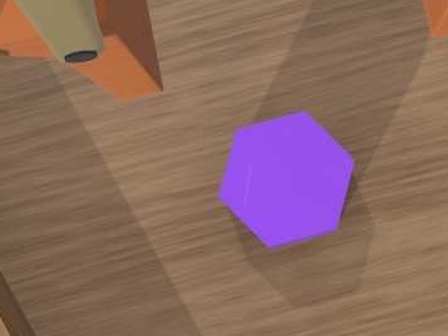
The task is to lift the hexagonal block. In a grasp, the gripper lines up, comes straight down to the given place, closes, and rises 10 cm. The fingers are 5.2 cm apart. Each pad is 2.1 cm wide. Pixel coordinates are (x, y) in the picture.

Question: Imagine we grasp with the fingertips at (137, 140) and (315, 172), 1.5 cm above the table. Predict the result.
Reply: A finger hits the hexagonal block on the way in.
